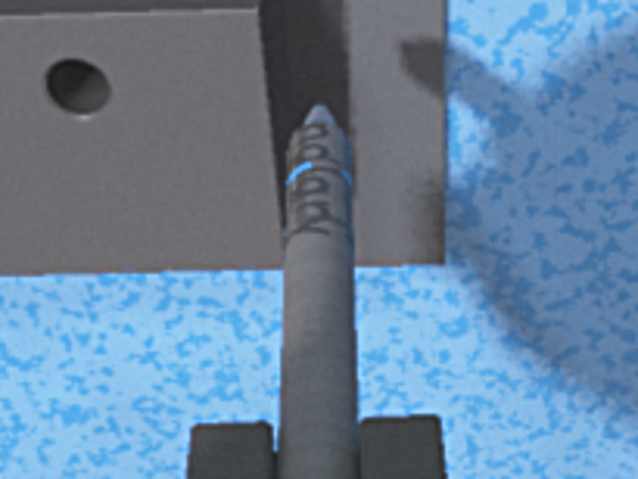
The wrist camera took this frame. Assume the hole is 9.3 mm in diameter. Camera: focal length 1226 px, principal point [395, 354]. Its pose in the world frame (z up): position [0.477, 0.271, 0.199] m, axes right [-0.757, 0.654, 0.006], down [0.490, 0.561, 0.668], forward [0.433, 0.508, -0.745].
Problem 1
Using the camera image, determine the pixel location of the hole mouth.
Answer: [77, 89]

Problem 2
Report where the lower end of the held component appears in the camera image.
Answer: [320, 102]

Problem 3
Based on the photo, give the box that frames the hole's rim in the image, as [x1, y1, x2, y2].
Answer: [45, 61, 109, 116]

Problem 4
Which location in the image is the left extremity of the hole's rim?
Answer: [45, 81]

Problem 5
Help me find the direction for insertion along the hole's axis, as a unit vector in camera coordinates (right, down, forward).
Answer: [-0.01, -0.67, 0.74]

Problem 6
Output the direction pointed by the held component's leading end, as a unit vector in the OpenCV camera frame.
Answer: [-0.04, -0.67, 0.74]

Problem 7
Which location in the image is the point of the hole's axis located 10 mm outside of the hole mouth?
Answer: [64, 125]

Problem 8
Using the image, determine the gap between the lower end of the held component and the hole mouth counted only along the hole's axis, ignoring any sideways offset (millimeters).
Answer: 2.2 mm

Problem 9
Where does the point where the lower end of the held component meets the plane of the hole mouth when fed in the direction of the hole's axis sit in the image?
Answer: [320, 94]

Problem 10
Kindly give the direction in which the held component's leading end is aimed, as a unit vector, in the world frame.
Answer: [0.03, -0.02, -1.00]

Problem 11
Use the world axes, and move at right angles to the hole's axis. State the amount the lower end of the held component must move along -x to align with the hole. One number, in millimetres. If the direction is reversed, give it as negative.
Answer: -26.5

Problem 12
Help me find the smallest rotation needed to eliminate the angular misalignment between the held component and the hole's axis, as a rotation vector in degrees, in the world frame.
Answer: [1, 2, 0]

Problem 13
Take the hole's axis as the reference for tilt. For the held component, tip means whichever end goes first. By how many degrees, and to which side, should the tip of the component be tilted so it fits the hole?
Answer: 2° to the right

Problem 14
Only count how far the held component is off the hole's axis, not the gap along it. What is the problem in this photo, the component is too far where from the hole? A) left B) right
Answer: B

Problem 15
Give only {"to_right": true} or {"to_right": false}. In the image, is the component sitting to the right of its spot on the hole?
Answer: {"to_right": true}

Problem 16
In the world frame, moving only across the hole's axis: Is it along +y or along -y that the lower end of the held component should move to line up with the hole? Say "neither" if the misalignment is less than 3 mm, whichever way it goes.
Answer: -y
